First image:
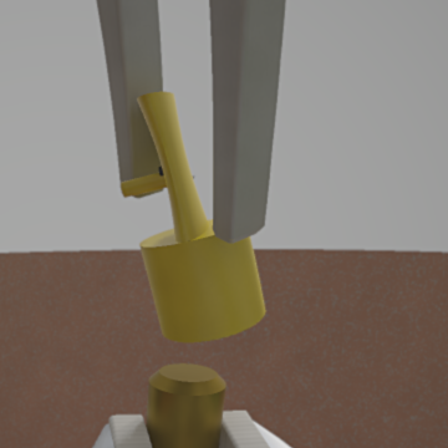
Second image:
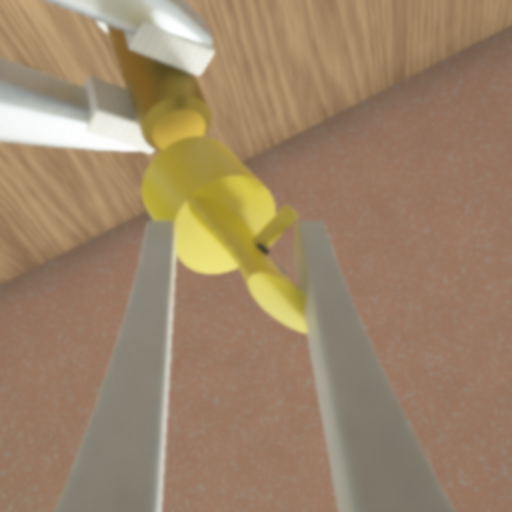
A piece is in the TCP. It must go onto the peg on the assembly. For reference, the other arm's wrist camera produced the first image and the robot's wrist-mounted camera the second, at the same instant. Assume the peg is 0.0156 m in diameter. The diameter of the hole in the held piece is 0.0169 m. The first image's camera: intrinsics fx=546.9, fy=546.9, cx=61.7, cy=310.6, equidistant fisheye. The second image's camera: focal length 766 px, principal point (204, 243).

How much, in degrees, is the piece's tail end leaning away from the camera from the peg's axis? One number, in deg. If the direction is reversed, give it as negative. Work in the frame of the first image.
-6
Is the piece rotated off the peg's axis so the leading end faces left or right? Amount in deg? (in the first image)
right, 16°
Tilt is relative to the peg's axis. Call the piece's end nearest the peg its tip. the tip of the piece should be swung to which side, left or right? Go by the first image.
left
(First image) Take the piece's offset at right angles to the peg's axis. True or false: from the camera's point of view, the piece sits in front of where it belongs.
False
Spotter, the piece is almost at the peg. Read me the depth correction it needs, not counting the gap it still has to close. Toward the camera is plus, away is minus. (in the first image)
+4.3 mm
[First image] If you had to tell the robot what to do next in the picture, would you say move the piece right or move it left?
I'd say move it left.
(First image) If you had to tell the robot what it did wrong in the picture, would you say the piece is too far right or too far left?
I'd say it's too far right.
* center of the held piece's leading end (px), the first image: (213, 321)
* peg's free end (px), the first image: (188, 372)
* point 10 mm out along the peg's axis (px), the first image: (191, 323)
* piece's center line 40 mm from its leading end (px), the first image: (164, 124)
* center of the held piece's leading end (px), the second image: (190, 182)
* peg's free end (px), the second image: (179, 131)
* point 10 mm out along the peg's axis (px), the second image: (191, 162)
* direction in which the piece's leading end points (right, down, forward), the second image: [-0.37, -0.50, 0.78]
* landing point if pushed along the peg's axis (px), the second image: (178, 152)
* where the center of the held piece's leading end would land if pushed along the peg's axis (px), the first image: (210, 367)
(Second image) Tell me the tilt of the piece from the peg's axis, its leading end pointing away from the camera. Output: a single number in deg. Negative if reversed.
+13
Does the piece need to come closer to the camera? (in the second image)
Yes.
